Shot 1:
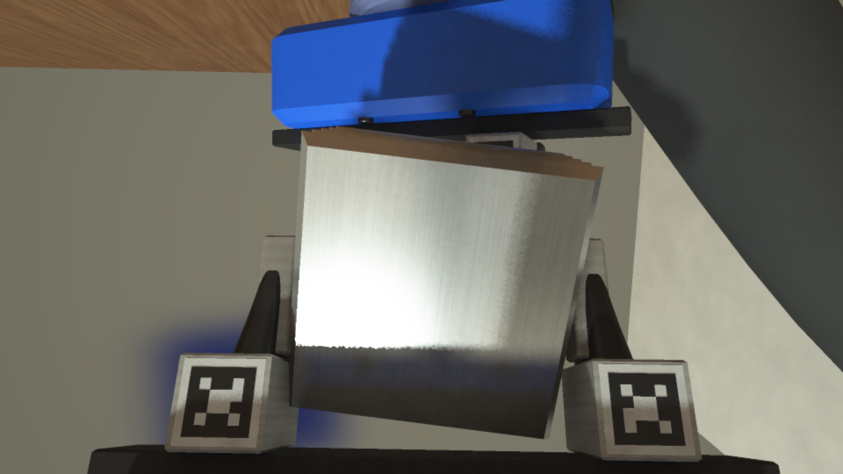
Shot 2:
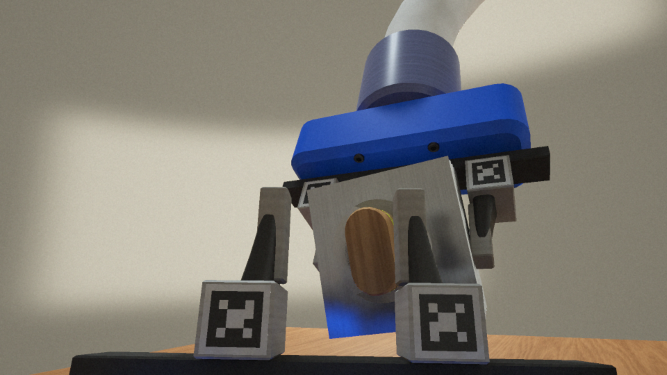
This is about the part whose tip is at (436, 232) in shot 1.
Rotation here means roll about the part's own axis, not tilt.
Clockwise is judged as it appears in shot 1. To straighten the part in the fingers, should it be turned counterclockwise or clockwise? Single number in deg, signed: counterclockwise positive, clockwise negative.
6

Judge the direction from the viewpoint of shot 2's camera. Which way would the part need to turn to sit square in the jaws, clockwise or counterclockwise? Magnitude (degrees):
6° clockwise

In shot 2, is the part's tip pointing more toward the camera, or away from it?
Toward

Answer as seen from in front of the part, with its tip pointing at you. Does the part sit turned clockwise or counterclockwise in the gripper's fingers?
Counterclockwise

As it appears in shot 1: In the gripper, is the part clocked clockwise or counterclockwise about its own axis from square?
Clockwise

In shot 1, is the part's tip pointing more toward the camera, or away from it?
Away
